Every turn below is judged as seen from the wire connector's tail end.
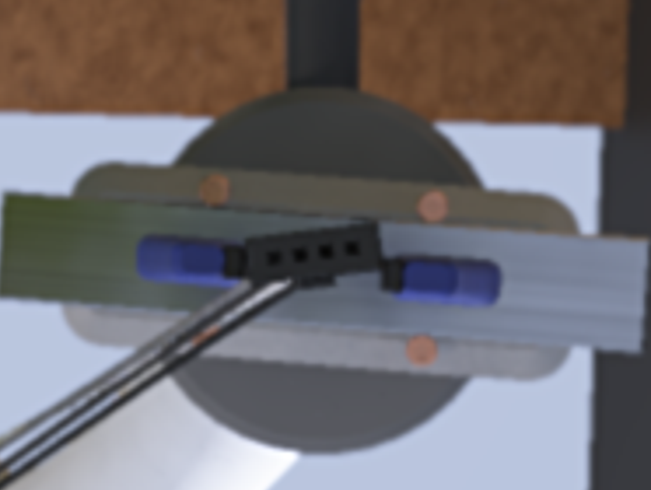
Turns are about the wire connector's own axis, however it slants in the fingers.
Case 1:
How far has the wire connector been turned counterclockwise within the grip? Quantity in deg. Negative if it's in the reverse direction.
-11

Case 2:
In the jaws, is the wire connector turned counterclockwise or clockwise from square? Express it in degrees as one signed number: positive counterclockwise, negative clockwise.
-11
